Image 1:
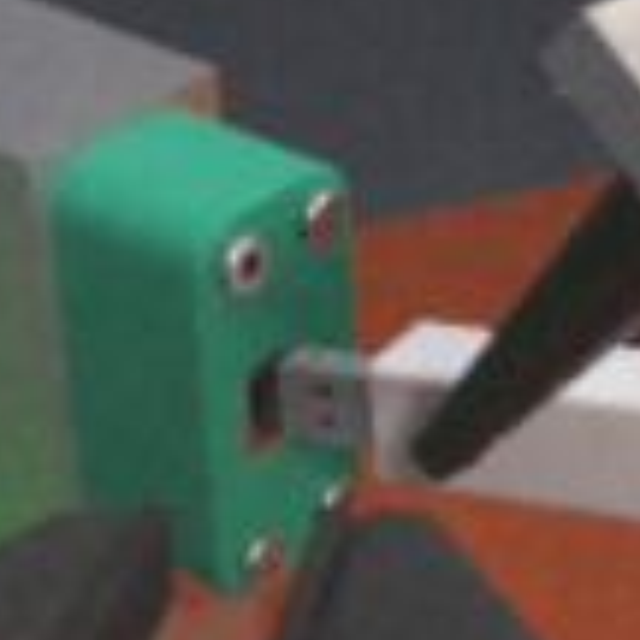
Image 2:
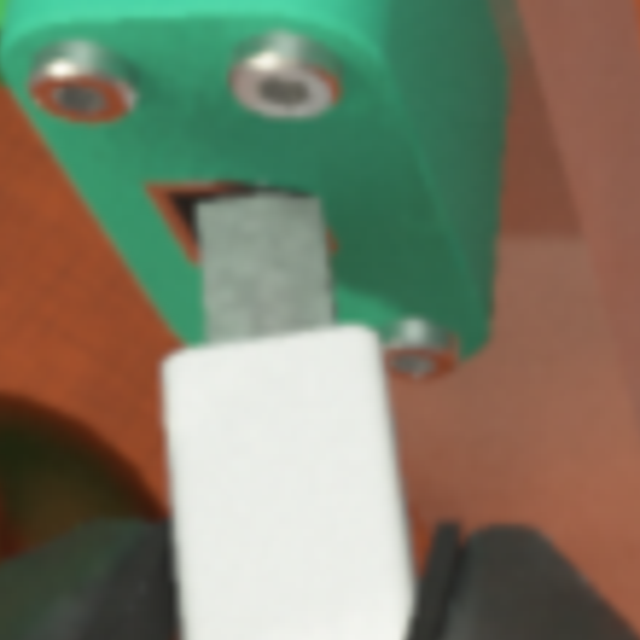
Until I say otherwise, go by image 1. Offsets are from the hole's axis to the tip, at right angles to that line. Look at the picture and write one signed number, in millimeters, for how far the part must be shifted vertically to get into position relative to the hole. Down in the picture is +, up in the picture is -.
+2.0 mm
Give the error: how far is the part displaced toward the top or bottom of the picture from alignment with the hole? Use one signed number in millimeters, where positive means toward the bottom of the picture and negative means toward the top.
-2.0 mm
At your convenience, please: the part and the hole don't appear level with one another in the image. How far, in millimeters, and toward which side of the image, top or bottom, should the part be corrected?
Toward the bottom, 2.0 mm
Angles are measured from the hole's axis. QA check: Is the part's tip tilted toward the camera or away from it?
The tip is tilted 4.7° toward the camera.
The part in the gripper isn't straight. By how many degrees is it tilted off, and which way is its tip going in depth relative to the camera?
4.7°, tip toward the camera
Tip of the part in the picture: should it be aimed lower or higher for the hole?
higher
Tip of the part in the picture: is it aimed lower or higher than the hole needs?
lower
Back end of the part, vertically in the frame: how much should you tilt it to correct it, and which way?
14.2°, down
